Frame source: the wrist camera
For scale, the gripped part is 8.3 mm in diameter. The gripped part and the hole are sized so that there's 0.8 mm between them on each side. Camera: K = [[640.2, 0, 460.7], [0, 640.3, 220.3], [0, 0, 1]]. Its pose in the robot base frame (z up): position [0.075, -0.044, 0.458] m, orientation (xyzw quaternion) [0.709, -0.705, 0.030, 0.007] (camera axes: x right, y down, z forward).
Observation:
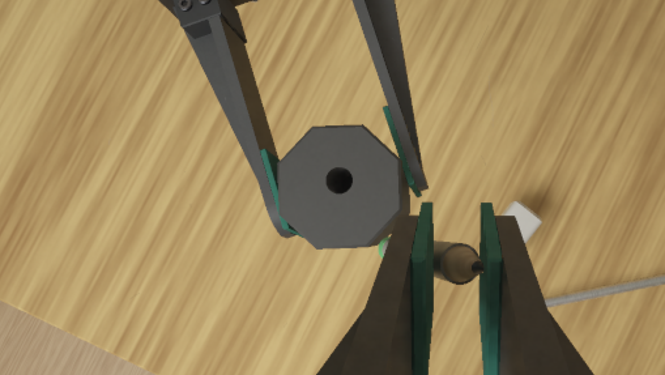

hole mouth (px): [339, 180]
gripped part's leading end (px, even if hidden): [390, 249]
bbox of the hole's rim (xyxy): [325, 167, 352, 194]
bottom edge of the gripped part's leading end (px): [390, 258]
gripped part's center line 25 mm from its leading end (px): [403, 251]
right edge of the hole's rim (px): [352, 180]
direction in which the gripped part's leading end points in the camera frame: [-0.26, 0.01, 0.96]
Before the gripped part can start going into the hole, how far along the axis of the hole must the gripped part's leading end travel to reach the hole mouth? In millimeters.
Hard to tell when looking along the axis: probably 3 to 27 mm. A look from the side would help.
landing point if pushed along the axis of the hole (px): [395, 247]
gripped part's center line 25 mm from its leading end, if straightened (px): [381, 251]
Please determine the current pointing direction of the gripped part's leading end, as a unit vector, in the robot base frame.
[0.02, 0.21, -0.98]
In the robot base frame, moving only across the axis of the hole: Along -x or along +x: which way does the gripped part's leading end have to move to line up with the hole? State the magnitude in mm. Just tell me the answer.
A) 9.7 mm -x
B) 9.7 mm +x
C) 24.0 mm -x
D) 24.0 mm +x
D
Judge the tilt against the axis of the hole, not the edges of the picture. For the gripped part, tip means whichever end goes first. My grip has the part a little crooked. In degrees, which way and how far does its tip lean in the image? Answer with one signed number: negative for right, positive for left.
14.9°
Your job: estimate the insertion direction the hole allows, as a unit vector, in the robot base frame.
[0.02, -0.05, -1.00]
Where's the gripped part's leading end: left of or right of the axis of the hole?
right
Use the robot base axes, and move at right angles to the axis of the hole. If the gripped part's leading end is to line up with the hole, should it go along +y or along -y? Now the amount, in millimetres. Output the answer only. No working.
20.7 mm +y
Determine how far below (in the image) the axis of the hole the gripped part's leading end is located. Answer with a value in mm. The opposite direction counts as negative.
24.1
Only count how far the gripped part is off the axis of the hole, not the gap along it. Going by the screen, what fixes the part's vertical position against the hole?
Bring it higher
